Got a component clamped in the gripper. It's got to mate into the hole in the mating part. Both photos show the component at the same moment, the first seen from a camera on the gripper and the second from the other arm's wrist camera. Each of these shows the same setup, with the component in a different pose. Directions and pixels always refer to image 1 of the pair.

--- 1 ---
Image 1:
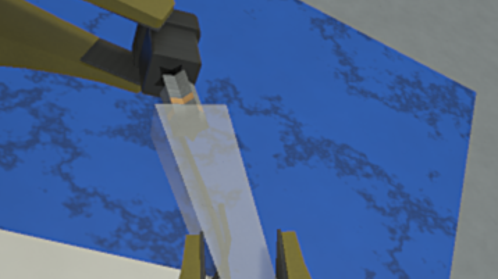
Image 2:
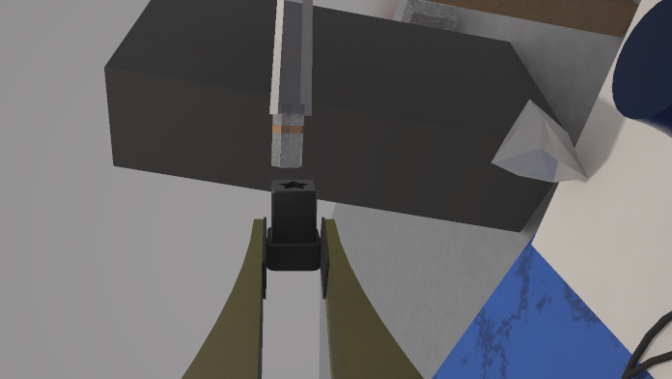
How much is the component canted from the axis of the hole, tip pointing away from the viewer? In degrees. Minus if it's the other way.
-5
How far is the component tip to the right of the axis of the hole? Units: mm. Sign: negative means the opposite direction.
0.9
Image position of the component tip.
(175, 84)
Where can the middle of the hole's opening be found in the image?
(171, 79)
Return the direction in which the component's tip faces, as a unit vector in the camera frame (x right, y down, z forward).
[-0.23, -0.75, 0.62]

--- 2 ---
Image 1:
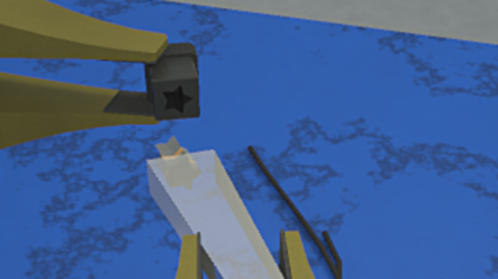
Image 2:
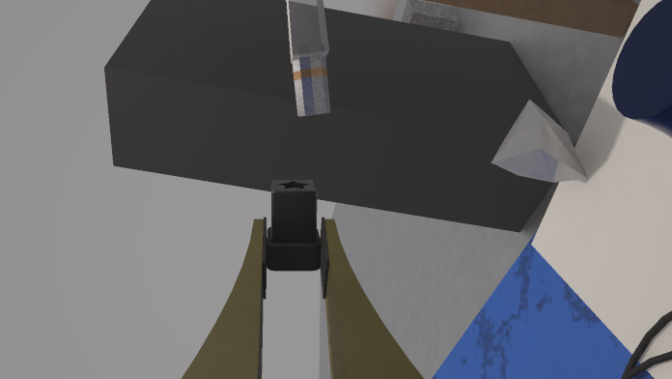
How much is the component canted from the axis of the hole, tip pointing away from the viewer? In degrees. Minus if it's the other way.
6
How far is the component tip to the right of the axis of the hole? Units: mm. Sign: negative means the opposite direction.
-4.5
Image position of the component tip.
(169, 151)
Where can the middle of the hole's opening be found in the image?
(176, 99)
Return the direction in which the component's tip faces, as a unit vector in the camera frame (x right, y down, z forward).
[-0.27, -0.49, 0.83]
